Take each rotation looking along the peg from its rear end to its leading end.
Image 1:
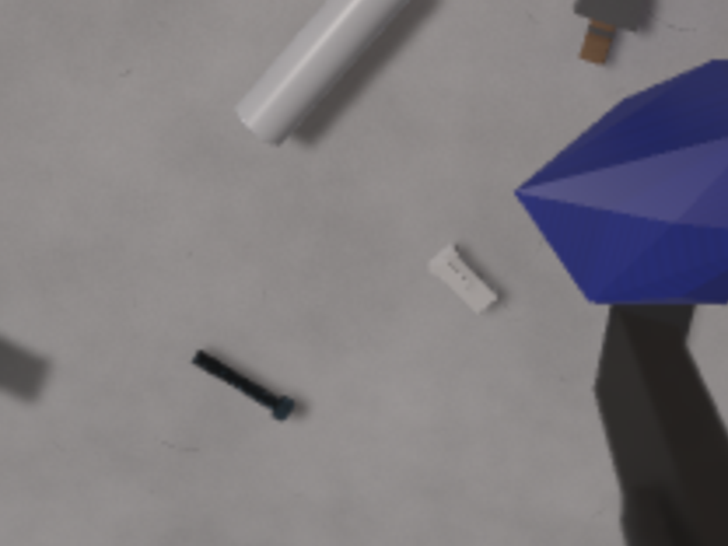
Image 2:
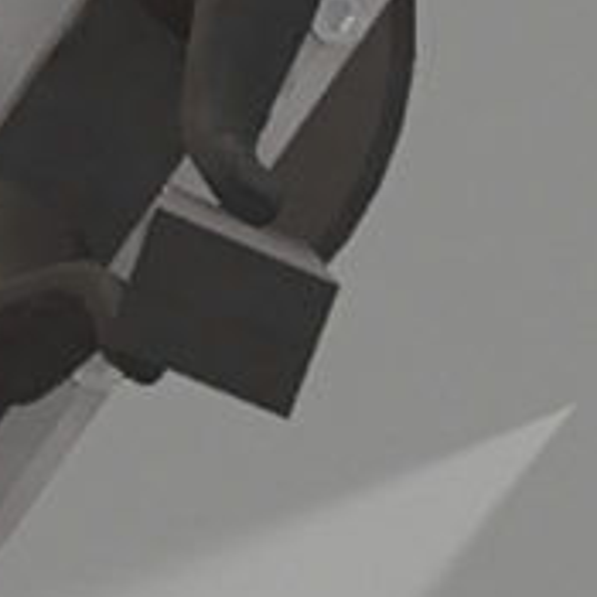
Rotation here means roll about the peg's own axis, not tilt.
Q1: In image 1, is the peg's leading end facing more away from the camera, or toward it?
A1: Away

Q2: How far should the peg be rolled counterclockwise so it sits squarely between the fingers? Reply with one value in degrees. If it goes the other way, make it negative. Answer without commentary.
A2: 14
